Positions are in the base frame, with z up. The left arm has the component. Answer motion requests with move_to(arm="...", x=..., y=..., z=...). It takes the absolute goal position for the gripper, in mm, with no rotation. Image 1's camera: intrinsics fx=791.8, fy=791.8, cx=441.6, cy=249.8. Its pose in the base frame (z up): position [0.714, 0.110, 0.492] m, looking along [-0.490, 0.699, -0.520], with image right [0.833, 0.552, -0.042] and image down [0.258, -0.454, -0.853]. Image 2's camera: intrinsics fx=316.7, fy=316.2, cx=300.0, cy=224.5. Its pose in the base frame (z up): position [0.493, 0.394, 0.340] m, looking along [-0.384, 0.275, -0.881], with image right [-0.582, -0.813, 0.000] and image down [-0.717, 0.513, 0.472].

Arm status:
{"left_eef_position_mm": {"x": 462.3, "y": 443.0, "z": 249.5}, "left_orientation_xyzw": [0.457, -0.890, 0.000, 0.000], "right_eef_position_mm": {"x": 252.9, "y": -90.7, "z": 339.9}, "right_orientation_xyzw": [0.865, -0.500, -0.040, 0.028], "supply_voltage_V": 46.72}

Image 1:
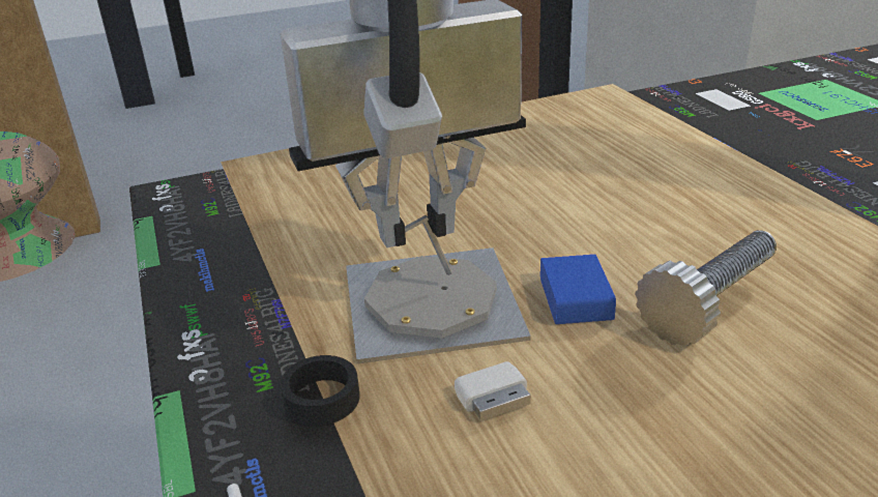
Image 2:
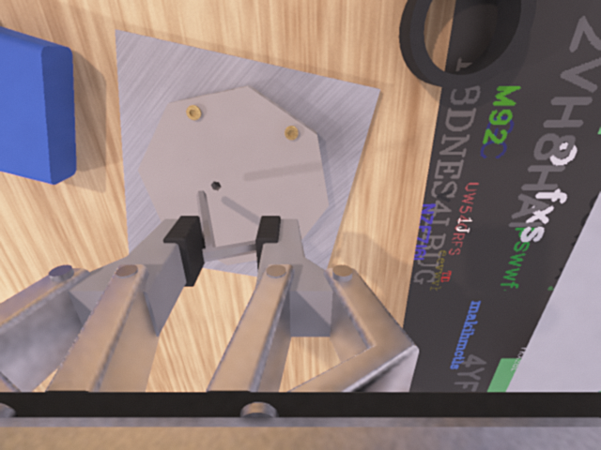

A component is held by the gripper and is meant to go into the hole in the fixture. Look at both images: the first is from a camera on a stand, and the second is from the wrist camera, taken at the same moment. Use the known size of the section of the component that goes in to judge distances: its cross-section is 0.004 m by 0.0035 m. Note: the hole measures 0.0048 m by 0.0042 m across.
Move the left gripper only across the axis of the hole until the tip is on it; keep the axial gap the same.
move_to(arm="left", x=459.9, y=440.1, z=249.5)
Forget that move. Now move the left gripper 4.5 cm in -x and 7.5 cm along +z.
move_to(arm="left", x=417.3, y=443.0, z=324.5)
